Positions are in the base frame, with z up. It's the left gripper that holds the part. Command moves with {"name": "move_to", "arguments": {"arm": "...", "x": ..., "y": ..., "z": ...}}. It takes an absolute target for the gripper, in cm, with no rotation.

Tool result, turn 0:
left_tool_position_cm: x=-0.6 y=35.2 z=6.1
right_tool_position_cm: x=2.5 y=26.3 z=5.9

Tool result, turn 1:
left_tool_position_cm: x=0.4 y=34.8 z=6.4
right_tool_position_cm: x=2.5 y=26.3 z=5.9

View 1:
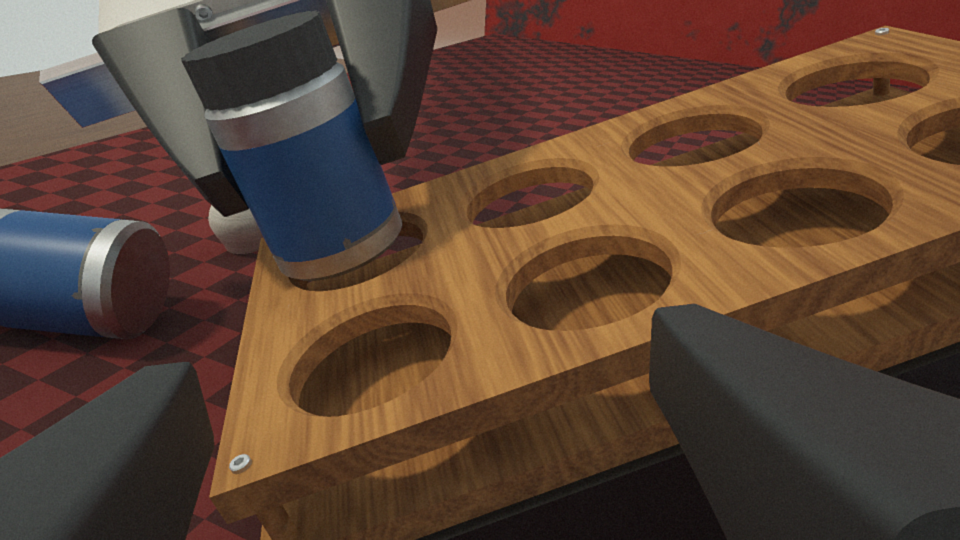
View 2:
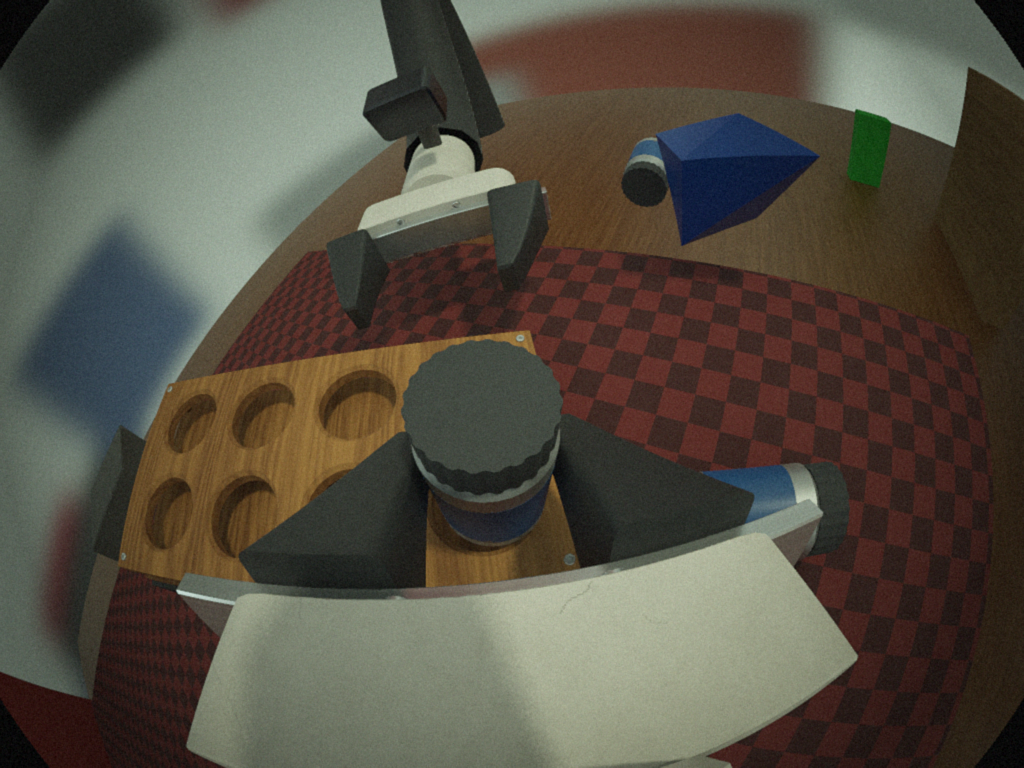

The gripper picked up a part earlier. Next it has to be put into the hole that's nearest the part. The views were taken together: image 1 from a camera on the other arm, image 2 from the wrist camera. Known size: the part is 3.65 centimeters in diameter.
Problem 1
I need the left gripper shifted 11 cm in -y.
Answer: {"name": "move_to", "arguments": {"arm": "left", "x": 0.4, "y": 23.8, "z": 6.4}}
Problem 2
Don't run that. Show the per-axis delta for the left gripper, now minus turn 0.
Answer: x=1.0 y=-0.4 z=0.3
